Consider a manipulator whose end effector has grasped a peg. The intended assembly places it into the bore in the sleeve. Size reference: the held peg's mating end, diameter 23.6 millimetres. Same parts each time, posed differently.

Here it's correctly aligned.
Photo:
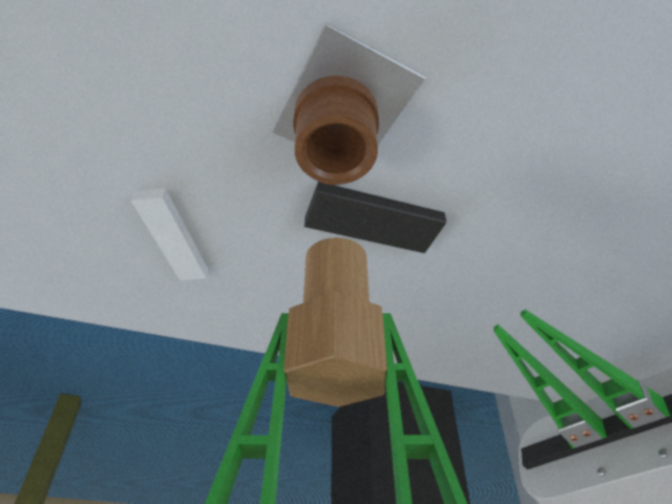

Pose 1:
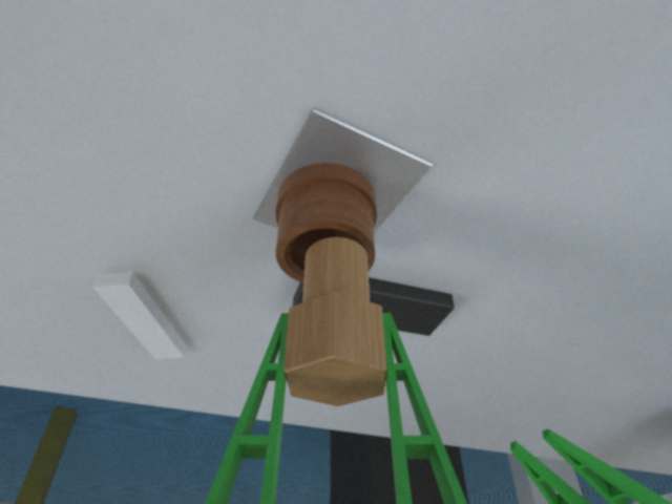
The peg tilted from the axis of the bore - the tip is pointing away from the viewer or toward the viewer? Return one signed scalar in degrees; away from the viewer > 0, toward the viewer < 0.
0
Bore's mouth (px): [325, 256]
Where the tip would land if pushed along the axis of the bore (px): [336, 246]
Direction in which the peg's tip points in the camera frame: [0.00, -0.75, 0.66]

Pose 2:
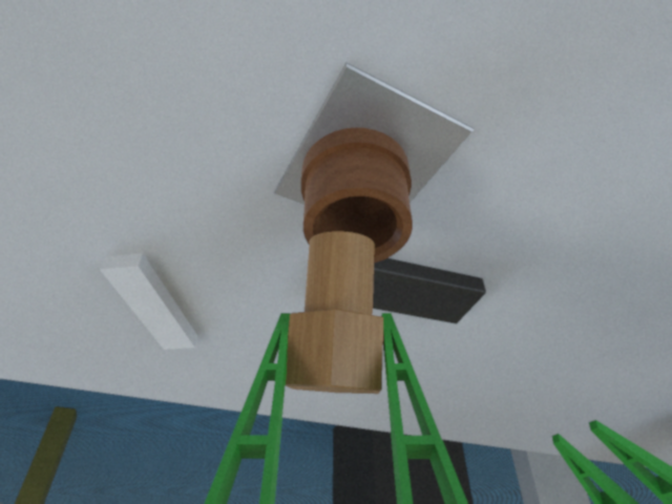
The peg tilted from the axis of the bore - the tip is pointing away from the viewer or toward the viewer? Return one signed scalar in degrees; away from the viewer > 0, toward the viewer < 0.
-21
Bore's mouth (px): [357, 229]
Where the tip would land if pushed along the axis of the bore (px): [341, 235]
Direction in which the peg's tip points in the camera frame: [0.05, -0.94, 0.34]

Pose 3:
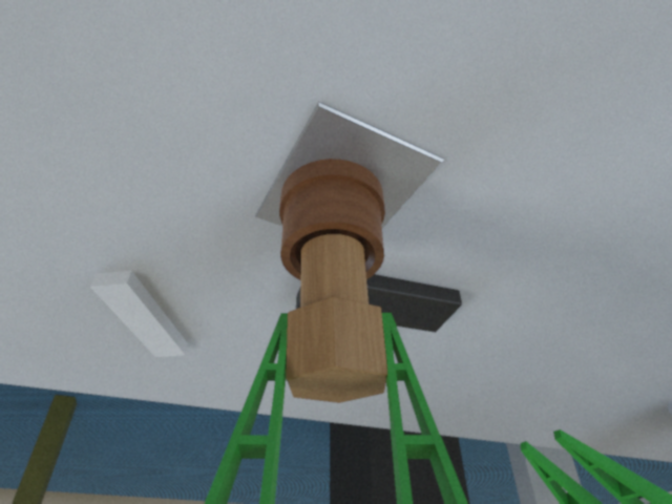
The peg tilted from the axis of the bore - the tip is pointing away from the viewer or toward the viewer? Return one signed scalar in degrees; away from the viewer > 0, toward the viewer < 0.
-5
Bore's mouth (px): [332, 257]
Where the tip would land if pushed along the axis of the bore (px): [332, 250]
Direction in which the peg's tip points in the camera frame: [-0.04, -0.82, 0.56]

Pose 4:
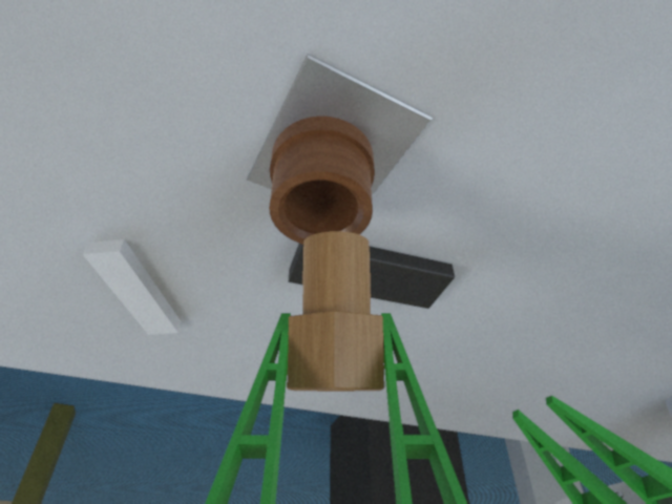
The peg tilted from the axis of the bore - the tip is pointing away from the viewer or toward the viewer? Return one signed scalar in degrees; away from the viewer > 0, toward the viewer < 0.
-23
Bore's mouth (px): [321, 212]
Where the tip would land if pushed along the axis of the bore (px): [336, 211]
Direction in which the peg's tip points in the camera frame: [0.00, -0.95, 0.31]

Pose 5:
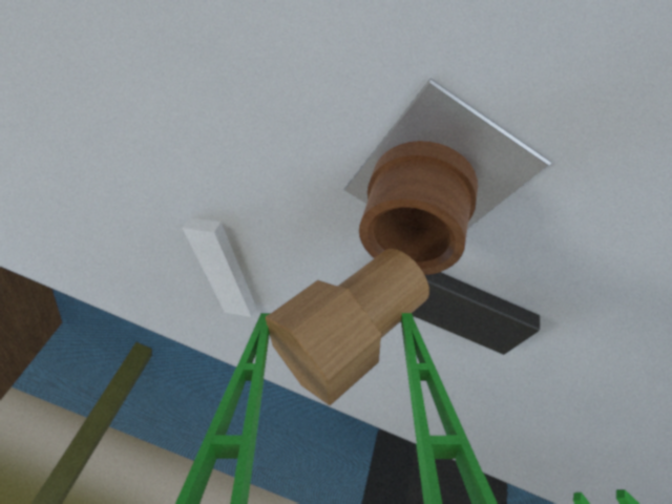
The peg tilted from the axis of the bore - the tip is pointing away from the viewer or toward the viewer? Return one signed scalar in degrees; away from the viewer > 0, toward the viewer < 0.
-2
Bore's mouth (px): [410, 239]
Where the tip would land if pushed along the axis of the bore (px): [409, 251]
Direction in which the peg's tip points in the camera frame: [0.74, -0.51, 0.44]

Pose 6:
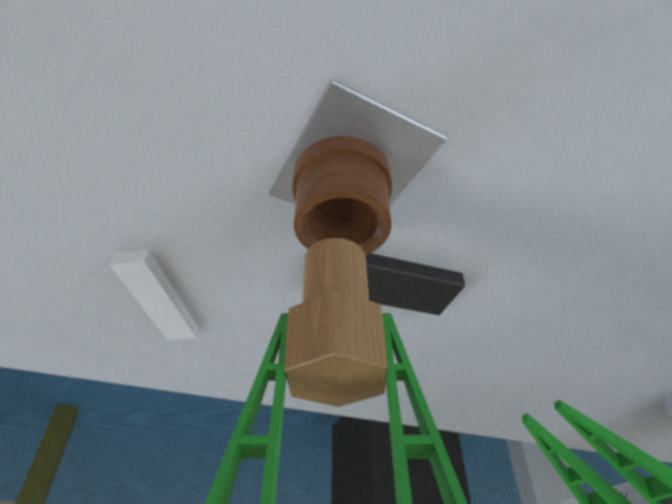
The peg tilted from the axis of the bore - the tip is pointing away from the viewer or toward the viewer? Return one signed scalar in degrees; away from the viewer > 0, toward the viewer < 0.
2
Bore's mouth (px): [342, 227]
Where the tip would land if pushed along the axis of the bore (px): [334, 227]
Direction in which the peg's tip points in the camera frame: [-0.01, -0.73, 0.68]

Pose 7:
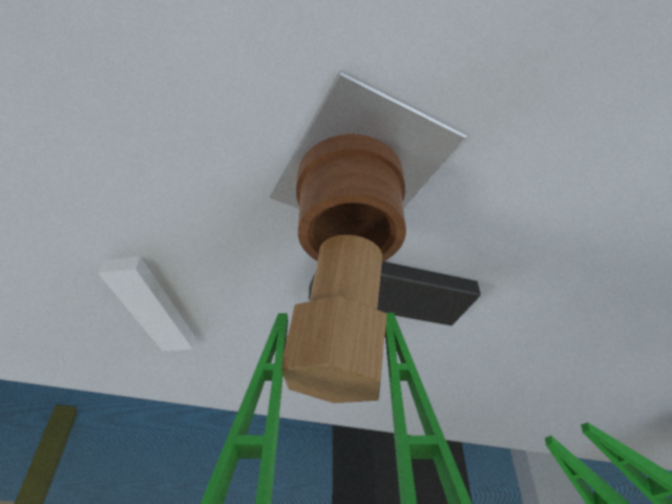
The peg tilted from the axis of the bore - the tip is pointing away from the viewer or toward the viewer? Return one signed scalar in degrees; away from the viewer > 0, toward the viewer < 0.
-5
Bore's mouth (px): [351, 235]
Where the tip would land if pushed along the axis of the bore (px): [350, 248]
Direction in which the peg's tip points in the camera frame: [0.14, -0.81, 0.57]
